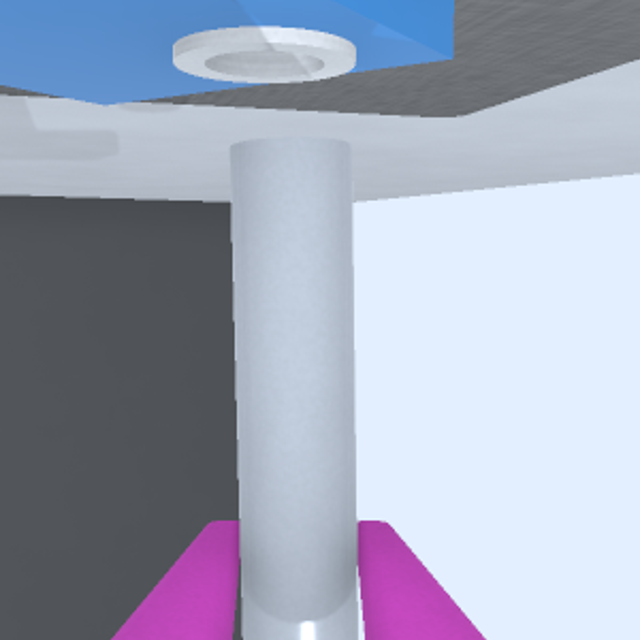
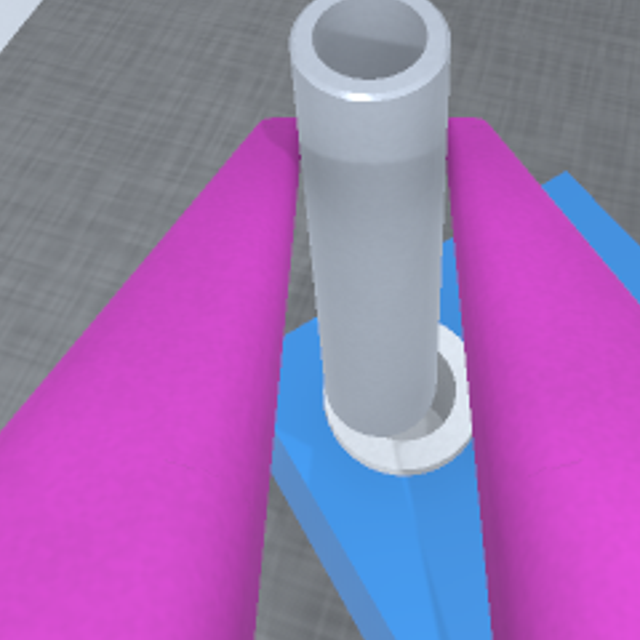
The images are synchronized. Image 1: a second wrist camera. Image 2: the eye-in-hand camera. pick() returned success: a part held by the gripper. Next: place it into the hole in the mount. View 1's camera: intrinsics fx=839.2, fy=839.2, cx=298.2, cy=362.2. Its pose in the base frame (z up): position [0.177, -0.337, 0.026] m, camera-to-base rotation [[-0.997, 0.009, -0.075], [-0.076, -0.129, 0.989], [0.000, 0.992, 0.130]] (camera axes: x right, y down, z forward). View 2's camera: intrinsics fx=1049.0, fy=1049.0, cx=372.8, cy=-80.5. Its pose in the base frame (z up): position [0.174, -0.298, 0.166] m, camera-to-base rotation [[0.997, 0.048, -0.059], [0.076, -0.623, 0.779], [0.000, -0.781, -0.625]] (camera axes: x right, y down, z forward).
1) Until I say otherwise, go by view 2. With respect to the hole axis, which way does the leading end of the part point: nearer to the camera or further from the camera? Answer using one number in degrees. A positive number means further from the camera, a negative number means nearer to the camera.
1.8
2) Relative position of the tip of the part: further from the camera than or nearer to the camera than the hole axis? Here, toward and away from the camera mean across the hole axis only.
nearer
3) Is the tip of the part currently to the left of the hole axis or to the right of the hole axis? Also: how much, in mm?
left, 3.6 mm
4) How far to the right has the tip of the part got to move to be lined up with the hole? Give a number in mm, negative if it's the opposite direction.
3.6
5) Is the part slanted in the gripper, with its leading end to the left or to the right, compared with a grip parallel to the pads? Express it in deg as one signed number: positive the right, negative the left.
1.1
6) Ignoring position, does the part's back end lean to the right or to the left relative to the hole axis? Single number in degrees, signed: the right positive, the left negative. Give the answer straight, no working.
-1.1
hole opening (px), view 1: (264, 65)
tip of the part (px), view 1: (290, 147)
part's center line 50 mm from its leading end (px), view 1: (297, 498)
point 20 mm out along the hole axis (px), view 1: (265, 206)
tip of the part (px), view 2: (380, 379)
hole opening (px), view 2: (403, 387)
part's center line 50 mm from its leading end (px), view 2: (374, 182)
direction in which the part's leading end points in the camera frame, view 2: [0.02, 0.76, 0.65]
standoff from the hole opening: 12.1 mm
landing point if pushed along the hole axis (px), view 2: (380, 418)
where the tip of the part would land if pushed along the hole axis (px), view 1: (290, 56)
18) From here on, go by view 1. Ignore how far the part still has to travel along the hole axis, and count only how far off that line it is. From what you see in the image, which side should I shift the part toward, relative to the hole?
The left
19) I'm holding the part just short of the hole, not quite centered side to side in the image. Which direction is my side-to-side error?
Rightward.
